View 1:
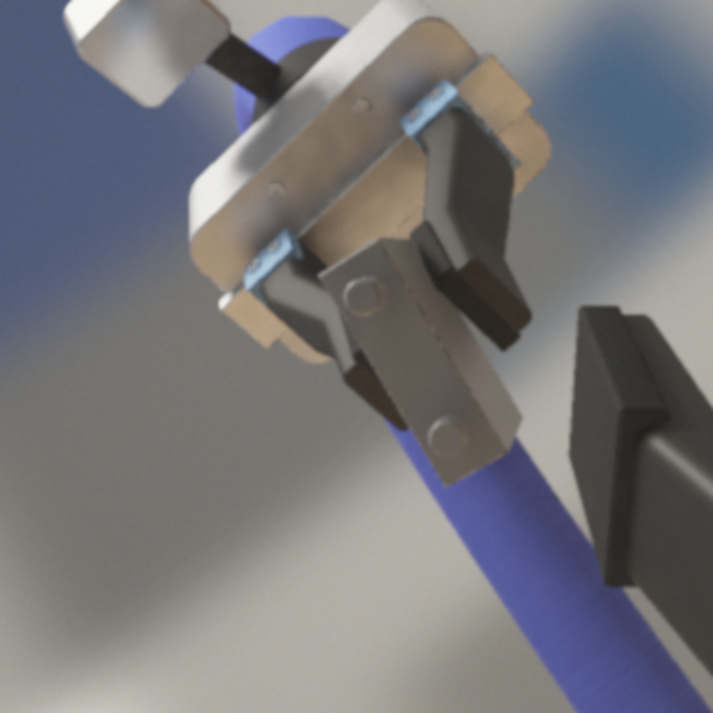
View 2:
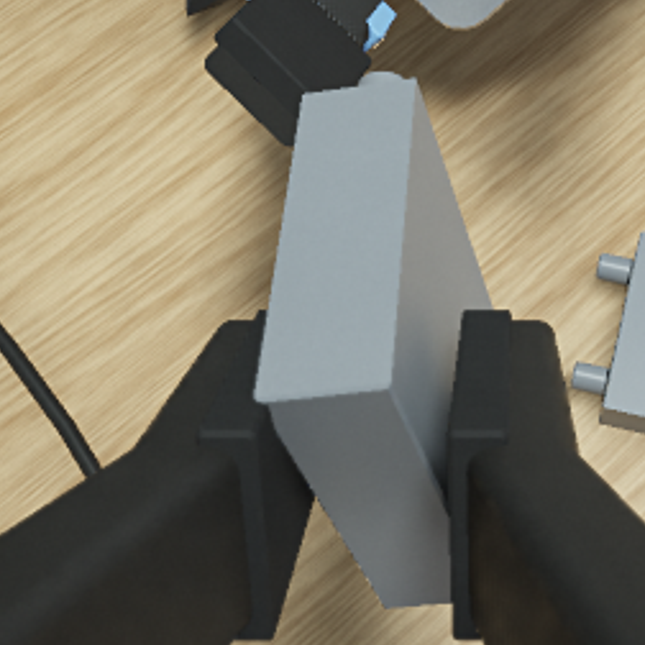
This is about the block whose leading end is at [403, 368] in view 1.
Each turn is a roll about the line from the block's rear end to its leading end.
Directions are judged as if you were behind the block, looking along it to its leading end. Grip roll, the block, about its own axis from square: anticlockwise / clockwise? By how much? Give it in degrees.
Anticlockwise, 11°
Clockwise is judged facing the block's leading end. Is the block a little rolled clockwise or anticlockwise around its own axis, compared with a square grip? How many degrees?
Clockwise, 11°
